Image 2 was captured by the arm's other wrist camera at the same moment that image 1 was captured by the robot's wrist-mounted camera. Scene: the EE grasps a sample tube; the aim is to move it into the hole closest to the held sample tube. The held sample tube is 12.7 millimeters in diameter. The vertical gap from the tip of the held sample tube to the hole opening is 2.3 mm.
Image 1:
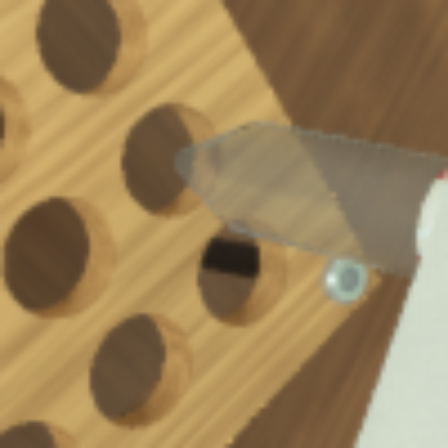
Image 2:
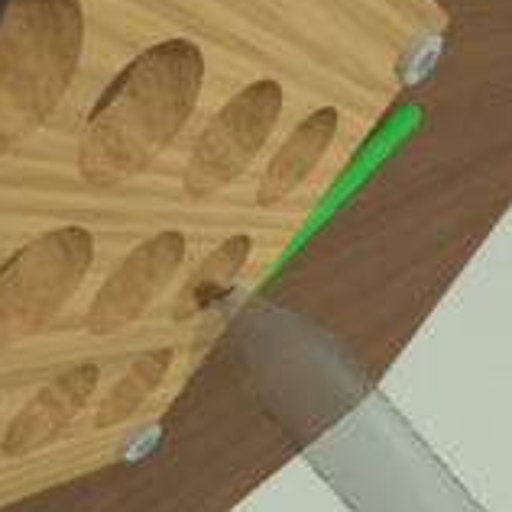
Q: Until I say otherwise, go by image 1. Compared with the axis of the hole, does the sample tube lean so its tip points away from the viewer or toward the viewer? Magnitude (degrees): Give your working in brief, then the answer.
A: If it were straight, the sample tube would be seen about 34° from end-on
It's seen about 42° from end-on
Its back end leans 42 - 34 = 8° away from the viewer, so its tip points toward the viewer
Final answer: 8° toward

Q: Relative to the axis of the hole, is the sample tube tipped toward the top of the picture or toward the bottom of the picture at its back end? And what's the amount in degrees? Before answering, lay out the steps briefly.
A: Tip at x=185, y=161
30 mm back along its center line: x=379, y=206
If it were straight, that would be at x=355, y=180
The difference has a component of 23.3 px toward the bottom of the picture
At about 9.76 px/mm, that's 23.3 / 9.76 = 2.4 mm
Its back end leans asin(2.4 / 30) = 5° that way, so its tip points toward the top of the picture
Final answer: 5° down
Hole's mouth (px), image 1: x=173, y=160
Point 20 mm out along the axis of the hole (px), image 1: x=279, y=172
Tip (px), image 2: x=226, y=293
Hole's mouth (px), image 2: x=211, y=279
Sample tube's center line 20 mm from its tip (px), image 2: x=340, y=422
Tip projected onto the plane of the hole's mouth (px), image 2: x=211, y=279
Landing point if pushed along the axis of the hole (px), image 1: x=174, y=160

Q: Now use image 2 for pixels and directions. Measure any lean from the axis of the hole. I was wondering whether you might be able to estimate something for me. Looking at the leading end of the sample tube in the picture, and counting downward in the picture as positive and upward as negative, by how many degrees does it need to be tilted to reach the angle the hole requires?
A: +7°

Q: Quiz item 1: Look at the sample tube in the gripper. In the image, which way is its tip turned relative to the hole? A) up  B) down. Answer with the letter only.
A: A
